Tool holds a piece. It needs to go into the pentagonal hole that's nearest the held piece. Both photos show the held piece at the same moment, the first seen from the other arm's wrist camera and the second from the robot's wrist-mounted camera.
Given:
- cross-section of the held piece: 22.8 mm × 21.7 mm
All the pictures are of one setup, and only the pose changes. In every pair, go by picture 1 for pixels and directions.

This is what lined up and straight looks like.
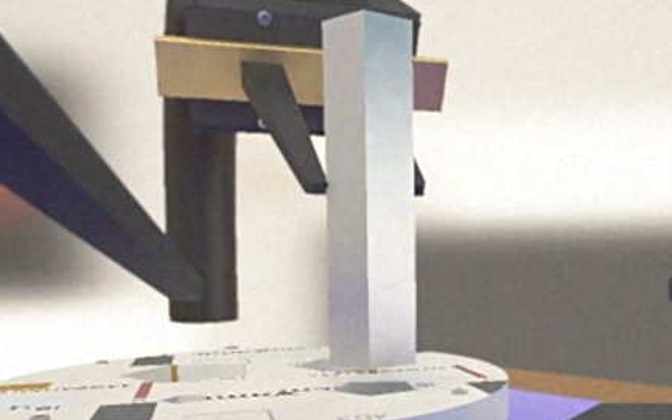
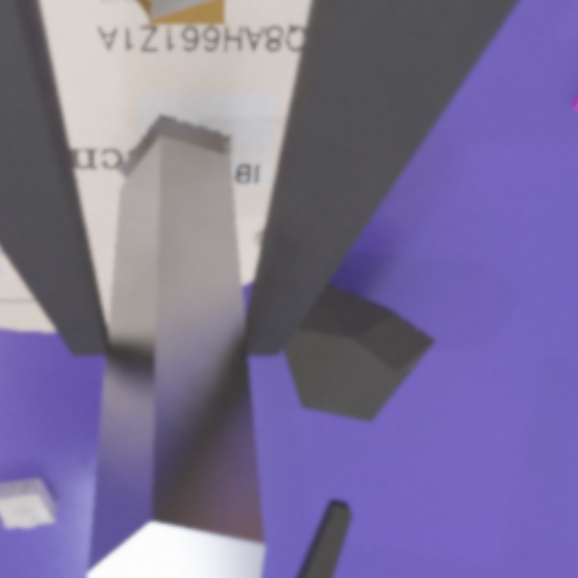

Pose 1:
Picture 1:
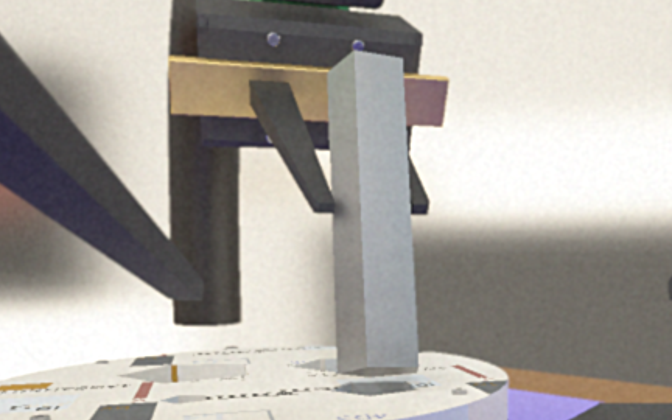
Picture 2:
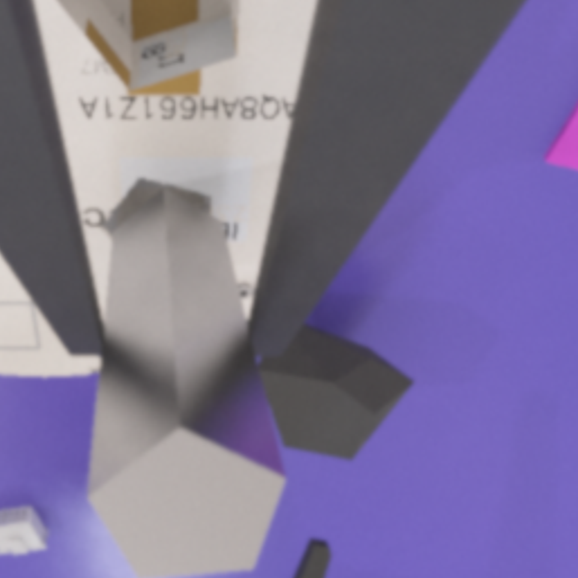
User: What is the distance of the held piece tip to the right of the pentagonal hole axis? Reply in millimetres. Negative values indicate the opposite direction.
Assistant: +2

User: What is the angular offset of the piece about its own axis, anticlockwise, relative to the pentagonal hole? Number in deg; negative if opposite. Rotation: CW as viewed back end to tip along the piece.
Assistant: -13

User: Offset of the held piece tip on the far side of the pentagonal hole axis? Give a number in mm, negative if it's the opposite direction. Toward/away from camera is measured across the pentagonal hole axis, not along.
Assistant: -1

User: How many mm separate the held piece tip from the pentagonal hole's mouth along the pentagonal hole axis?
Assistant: 4 mm

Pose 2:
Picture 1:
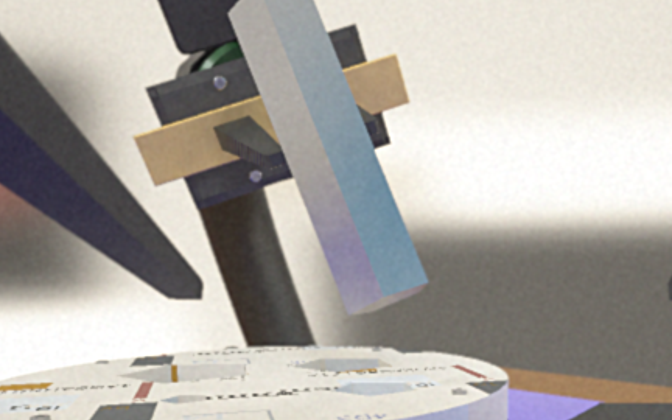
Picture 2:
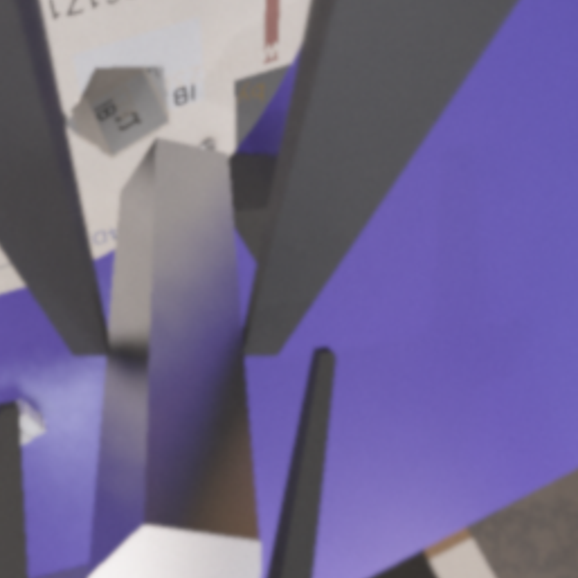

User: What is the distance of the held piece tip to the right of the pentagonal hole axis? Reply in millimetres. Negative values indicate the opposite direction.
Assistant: +5

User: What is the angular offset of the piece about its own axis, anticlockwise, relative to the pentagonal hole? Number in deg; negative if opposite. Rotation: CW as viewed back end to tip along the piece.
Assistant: -2

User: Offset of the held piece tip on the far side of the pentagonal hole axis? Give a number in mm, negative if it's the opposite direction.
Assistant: -1

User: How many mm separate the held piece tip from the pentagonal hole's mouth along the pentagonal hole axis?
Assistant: 24 mm

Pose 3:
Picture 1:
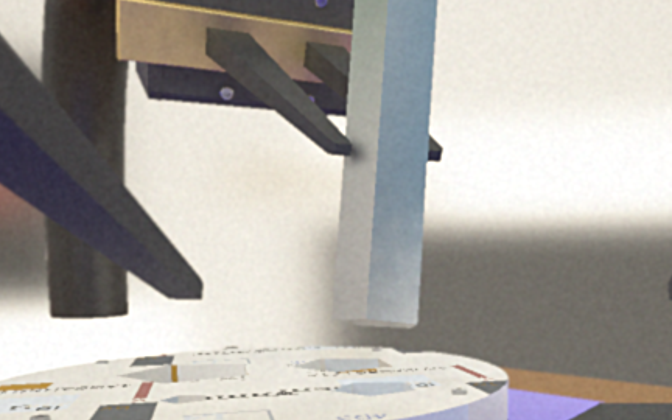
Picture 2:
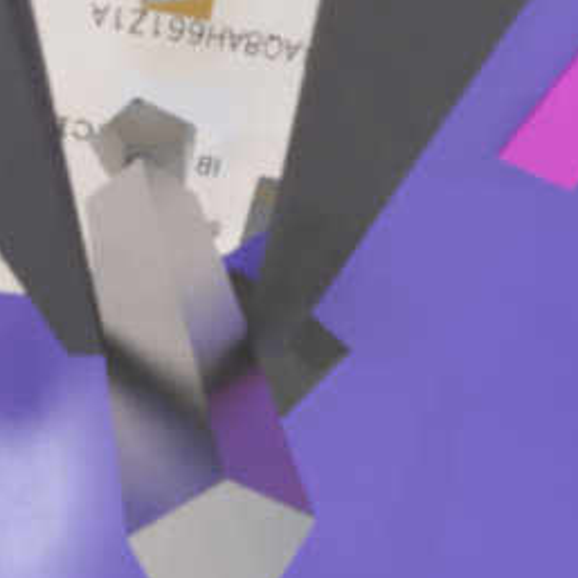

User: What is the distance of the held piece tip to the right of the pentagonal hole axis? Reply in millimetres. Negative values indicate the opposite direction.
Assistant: +1

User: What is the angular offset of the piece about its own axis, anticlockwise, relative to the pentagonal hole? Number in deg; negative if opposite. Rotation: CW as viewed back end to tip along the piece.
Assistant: -9

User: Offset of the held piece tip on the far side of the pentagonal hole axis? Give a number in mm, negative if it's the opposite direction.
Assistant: -4

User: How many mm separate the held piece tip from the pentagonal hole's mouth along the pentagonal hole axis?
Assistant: 18 mm

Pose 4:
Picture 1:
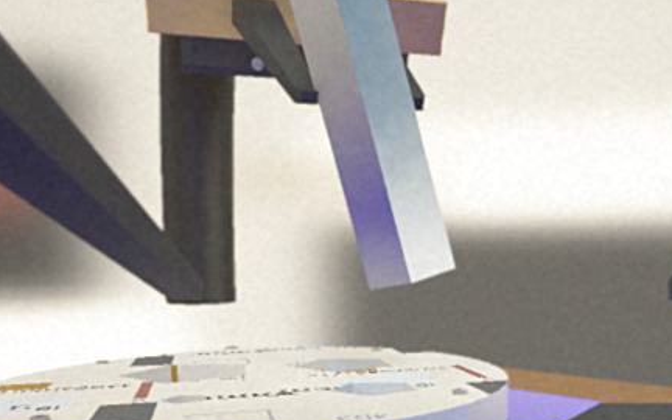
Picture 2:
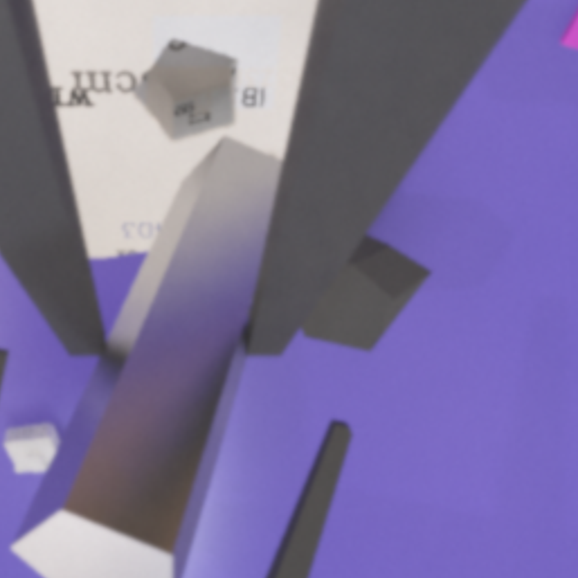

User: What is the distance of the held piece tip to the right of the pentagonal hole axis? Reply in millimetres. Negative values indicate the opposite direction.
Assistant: +11

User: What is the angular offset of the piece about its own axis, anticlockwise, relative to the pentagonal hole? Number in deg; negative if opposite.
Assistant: 0

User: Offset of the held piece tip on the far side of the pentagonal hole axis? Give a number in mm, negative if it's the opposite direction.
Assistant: -3

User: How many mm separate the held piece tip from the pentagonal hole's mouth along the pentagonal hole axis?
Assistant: 30 mm

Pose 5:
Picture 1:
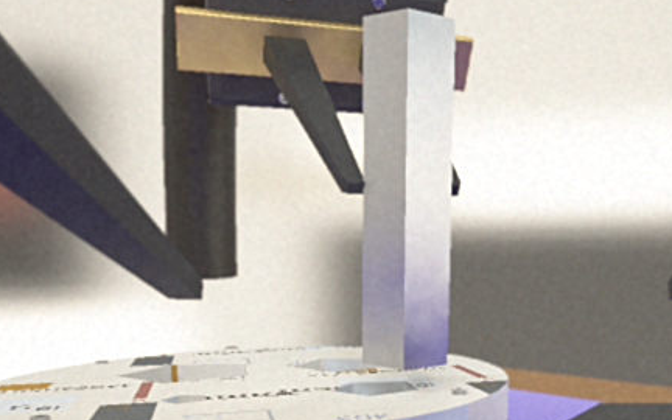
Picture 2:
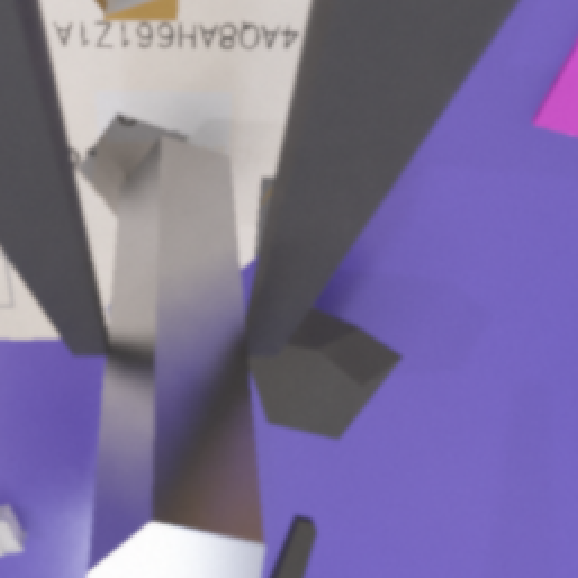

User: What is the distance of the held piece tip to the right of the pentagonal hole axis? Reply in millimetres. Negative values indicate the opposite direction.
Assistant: +8

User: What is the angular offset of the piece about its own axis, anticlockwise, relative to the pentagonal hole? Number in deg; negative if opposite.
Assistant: +1

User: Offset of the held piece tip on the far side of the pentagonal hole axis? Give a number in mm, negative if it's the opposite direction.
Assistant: +2

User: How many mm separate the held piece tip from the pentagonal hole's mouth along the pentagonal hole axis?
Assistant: 7 mm
